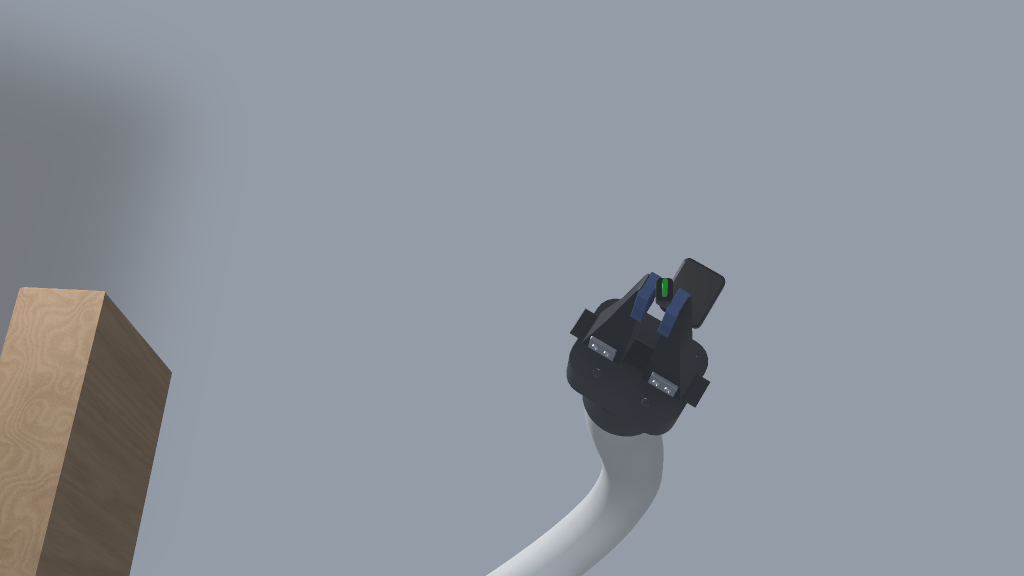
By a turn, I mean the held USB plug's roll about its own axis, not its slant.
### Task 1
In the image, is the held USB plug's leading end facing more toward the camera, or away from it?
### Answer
toward
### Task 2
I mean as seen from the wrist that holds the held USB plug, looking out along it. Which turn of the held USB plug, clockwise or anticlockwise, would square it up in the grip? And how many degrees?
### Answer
anticlockwise, 30°
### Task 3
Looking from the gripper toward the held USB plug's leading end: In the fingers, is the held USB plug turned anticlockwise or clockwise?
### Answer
clockwise
